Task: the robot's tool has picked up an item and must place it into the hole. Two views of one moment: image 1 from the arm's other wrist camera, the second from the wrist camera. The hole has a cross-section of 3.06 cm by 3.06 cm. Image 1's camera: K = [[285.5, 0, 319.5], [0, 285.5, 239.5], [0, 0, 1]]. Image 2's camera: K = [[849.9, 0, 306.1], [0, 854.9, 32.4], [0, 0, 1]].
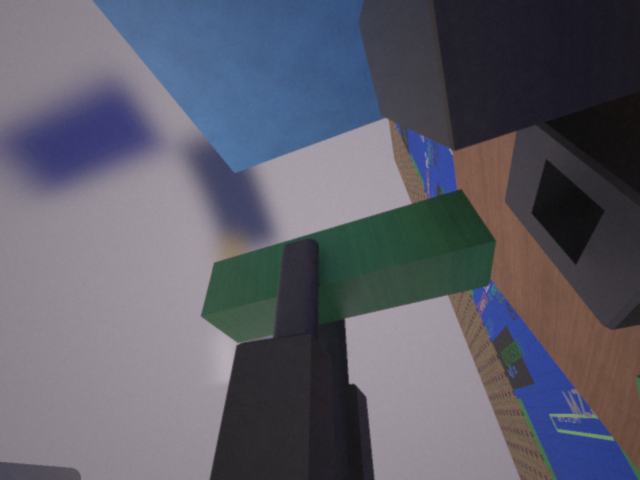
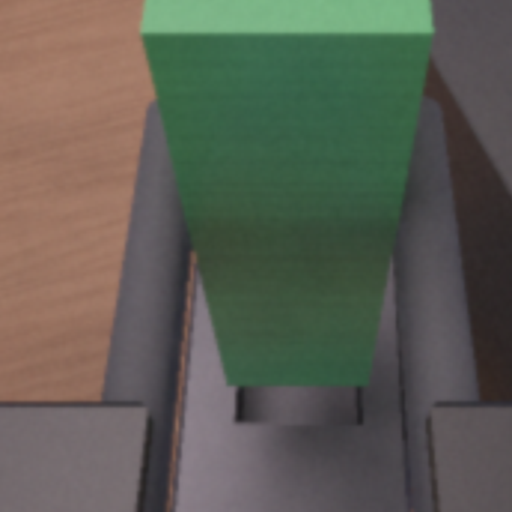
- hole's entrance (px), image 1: [561, 212]
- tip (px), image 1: [475, 237]
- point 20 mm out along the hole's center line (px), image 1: [505, 226]
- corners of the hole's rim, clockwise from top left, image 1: [546, 158], [604, 210], [575, 265], [531, 213]
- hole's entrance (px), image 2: [299, 358]
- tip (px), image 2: [297, 316]
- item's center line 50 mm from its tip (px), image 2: [295, 209]
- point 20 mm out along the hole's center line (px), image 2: [298, 330]
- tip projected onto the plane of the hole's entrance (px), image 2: [299, 363]
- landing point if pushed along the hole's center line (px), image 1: [563, 214]
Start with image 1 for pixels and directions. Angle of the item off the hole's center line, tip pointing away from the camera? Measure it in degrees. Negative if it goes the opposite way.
0
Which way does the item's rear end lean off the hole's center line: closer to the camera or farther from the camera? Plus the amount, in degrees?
0°
